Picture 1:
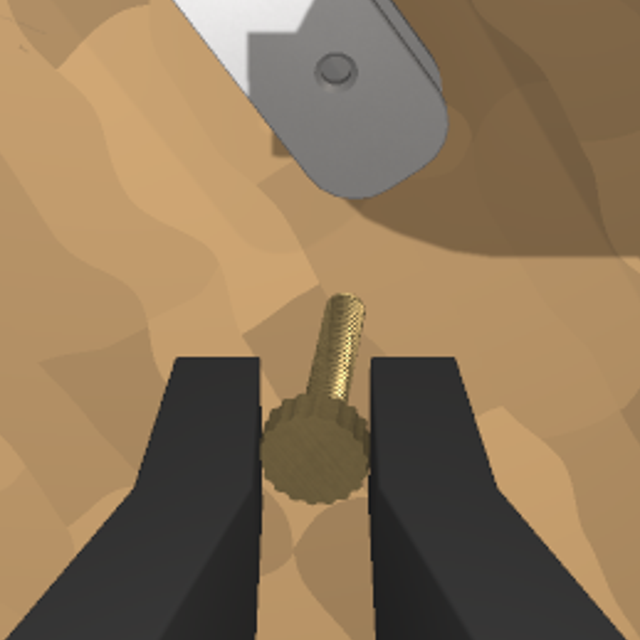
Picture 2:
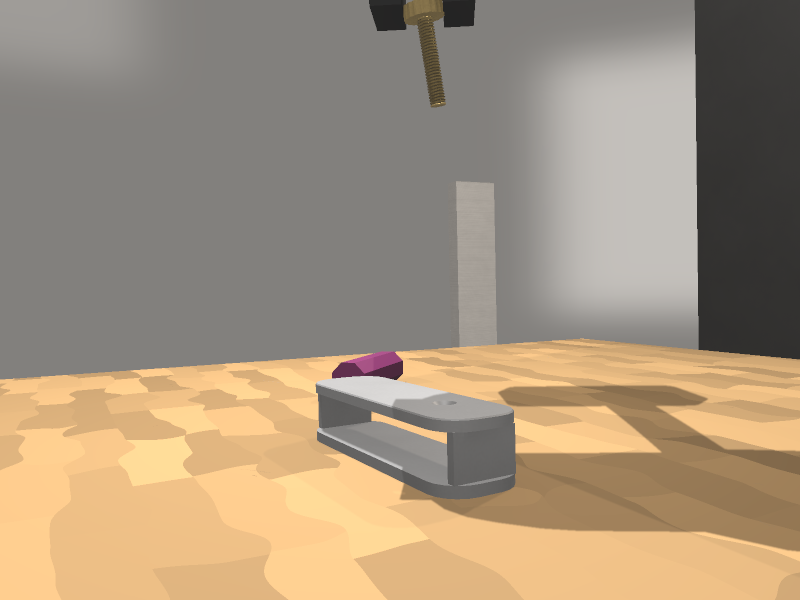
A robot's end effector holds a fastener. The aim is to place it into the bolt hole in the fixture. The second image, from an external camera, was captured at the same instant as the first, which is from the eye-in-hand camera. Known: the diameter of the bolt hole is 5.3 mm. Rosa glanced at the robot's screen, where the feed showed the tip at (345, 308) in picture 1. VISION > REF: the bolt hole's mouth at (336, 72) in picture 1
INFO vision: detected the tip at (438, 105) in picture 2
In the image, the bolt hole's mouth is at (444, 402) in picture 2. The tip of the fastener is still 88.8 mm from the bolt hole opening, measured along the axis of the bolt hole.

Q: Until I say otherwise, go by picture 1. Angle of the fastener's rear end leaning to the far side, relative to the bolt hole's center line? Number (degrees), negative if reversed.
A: 6
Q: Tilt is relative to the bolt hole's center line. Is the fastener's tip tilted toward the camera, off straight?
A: Yes.
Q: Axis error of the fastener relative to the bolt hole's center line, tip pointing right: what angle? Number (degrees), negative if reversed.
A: 8
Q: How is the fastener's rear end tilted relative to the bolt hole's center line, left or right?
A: left
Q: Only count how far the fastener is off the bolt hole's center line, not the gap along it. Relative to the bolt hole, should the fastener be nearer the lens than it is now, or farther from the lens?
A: Farther
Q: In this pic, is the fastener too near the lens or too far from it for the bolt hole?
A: Too near
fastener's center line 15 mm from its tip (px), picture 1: (330, 381)
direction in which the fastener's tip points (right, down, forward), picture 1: [0.14, -0.43, 0.89]
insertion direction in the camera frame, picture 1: [0.01, -0.34, 0.94]
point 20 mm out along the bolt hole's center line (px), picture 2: (442, 336)
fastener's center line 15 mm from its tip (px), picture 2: (430, 54)
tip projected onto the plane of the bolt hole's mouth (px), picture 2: (444, 402)
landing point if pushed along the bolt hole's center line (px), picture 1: (336, 67)
